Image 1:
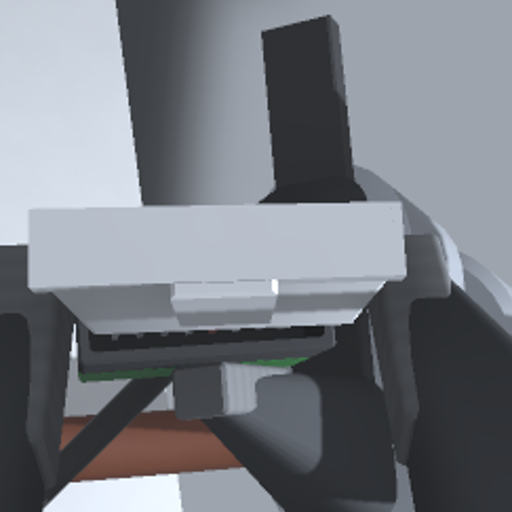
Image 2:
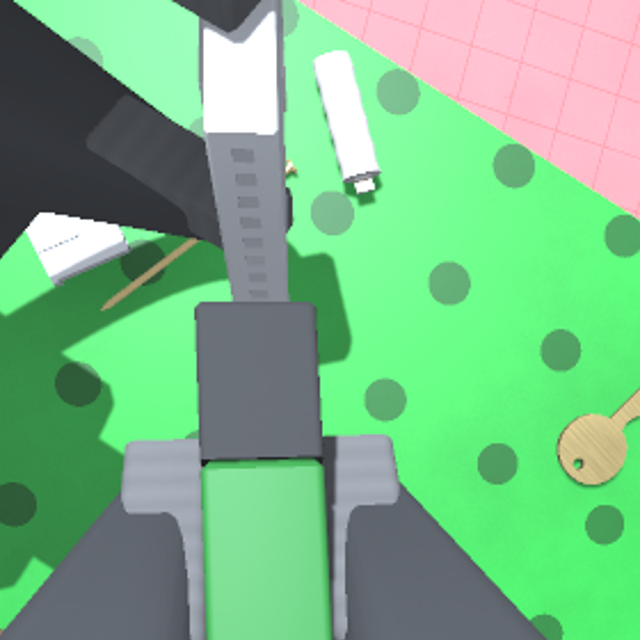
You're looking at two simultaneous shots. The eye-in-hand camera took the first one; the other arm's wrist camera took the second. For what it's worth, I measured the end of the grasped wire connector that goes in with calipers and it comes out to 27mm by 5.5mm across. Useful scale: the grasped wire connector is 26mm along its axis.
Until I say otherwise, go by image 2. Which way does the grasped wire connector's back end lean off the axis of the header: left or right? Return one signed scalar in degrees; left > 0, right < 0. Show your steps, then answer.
Leading end at [252, 233]
20 mm back along its center line: [250, 43]
If it were straight, that would be at [243, 19]
The difference has a component of 6.0 px right
At about 11.2 px/mm, that's 6.0 / 11.2 = 0.5 mm
Its back end leans asin(0.5 / 20) = 1° that way, so its leading end points left
Final answer: -1
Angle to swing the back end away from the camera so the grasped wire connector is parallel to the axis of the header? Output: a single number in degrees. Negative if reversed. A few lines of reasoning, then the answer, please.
Leading end at [252, 233]
20 mm back along its center line: [250, 43]
If it were straight, that would be at [243, 19]
The difference has a component of 20.8 px away from the camera
At about 6.88 px/mm, that's 20.8 / 6.88 = 3.0 mm
Its back end leans asin(3.0 / 20) = 9° that way, so its leading end points toward the camera
Final answer: -9
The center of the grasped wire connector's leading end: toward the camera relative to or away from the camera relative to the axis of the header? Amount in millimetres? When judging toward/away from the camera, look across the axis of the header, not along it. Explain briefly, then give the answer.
Leading end at [252, 233], header at [258, 362]
Gap along the axis ≈ 11.6 mm
Pushed straight in, it lands at [258, 362]
Its miss has a component of 0.1 px away from the camera
Scale that way ≈ 3.45 px/mm
Offset = 0.1 / 3.45 = 0.0 mm
Final answer: 0.0 mm
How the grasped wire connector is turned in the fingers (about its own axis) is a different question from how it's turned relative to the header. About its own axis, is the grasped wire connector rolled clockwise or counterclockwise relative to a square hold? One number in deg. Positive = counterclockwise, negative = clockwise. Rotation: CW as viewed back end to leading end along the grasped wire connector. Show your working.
Across its leading end, its midline runs from [220, 232] to [284, 233]
Square in the fingers, that would run from [220, 232] to [284, 233]
So it's rolled about 0°
Final answer: 0
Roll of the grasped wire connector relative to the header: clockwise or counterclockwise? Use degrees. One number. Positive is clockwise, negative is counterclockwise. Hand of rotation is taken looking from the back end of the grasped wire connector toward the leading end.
2
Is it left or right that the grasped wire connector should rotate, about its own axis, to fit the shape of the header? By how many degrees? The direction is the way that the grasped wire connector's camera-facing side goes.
2° right
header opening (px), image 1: [210, 319]
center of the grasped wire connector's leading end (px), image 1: [224, 303]
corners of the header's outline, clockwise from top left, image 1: [86, 300], [320, 289], [325, 336], [89, 352]
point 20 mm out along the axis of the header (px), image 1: [238, 289]
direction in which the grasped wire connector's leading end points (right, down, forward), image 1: [-0.15, 0.17, 0.97]
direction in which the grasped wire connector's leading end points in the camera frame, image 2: [0.06, 0.96, -0.27]
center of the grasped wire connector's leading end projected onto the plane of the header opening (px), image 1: [210, 319]
